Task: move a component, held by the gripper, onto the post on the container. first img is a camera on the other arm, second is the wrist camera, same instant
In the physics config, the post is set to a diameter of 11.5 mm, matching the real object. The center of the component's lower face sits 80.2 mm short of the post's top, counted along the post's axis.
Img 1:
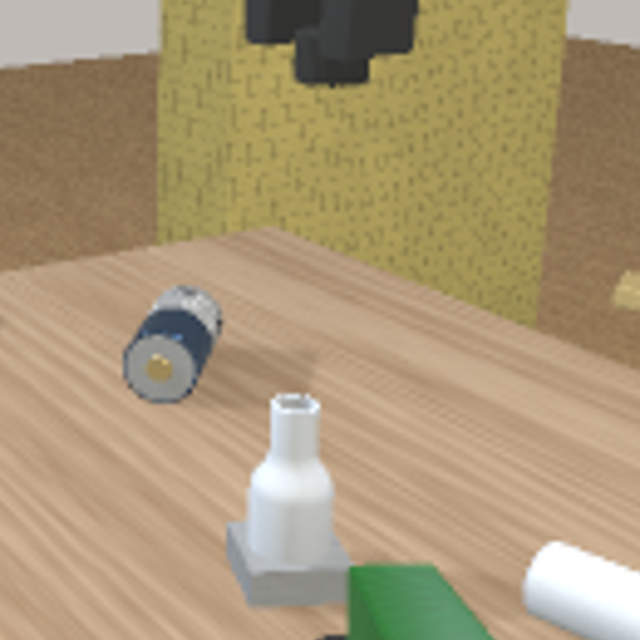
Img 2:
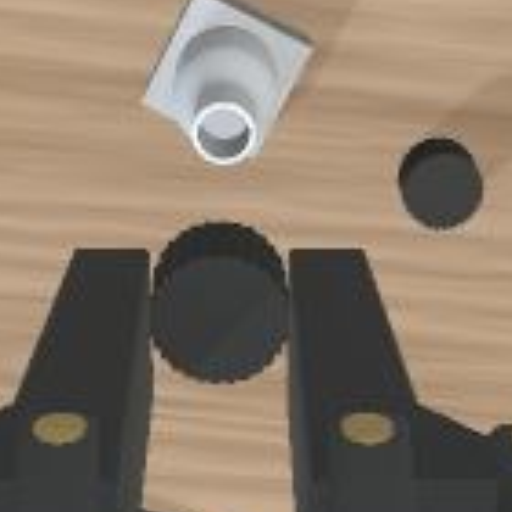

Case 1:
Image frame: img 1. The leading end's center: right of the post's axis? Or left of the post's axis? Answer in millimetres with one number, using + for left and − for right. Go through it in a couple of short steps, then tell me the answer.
Leading end at (330, 80), post at (295, 403)
Gap along the axis ≈ 80.2 mm
Pushed straight on, it lands at (313, 399)
Its miss has a component of 17.8 px right
Scale that way ≈ 4.13 px/mm
Offset = 17.8 / 4.13 = 4.3 mm
Final answer: -4.3
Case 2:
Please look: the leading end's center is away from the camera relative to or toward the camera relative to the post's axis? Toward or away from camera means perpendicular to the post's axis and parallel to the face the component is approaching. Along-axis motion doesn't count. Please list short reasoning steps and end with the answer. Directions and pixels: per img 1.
Img 1: leading end at (330, 80), post at (295, 403)
Img 2: leading end at (220, 283), post at (223, 133)
Let g be the gap along the axis, d the offset away from img 1's camera, and s the offset to the right in img 1
s ≈ 4.3 mm
In img 1 it looks 74.9 mm out along the axis: 0.92 g + 0.4 d = 74.9
In img 2 it looks 18.7 mm out along the axis: 0.3 g - 0.64 d - 0.71 s = 18.7
Solving: g = 79.9 mm, d = 3.5 mm
Final answer: away
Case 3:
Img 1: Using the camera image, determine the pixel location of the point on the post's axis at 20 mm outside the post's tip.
(299, 327)
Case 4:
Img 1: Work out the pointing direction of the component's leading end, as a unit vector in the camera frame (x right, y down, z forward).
[0.02, 0.95, 0.30]
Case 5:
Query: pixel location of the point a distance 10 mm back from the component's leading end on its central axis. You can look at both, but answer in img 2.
(219, 316)
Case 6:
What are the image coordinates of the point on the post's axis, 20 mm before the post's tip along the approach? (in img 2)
(222, 170)
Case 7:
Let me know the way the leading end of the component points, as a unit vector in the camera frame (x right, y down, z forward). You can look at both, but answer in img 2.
[0.00, -0.43, 0.90]
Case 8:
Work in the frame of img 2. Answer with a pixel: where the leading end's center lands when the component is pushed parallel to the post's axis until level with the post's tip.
(226, 104)
